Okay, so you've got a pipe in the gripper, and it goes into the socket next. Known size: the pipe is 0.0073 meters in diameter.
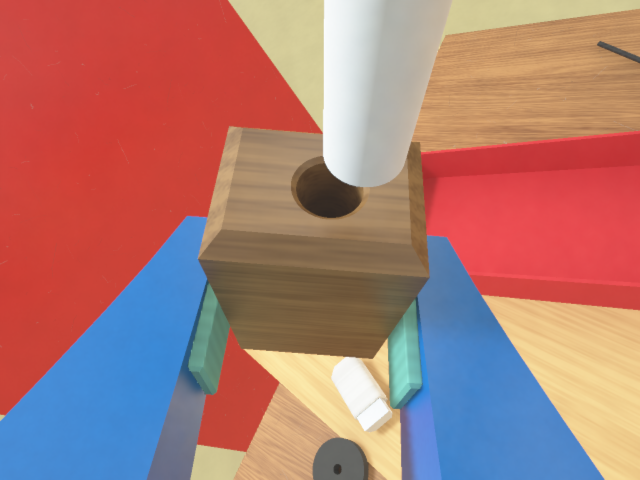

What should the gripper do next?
Tilt the pipe's back end 3° to the right and 3° away from the viewer, pivoting on its tip. Shift the pipe 2.8 mm to the left and 2.2 mm away from the viewer. Then guide it straight in.
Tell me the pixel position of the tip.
[364, 152]
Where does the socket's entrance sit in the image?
[330, 186]
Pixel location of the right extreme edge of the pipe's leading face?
[405, 158]
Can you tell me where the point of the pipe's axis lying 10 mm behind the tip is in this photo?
[378, 57]
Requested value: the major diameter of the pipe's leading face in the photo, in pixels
82 px
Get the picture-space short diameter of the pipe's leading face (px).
65 px
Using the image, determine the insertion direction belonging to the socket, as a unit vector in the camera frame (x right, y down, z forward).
[-0.05, 0.48, 0.87]
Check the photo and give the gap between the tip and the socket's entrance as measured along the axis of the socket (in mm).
8.5 mm
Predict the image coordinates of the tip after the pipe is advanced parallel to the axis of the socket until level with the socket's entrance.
[353, 206]
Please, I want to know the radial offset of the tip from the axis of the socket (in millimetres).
3.6 mm
